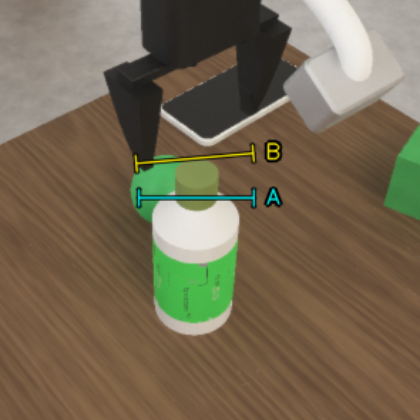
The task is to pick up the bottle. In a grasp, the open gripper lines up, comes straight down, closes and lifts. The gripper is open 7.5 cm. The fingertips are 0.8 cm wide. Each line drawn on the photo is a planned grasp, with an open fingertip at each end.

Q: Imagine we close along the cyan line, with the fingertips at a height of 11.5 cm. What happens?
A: It's held firmly, and lifts cleanly.
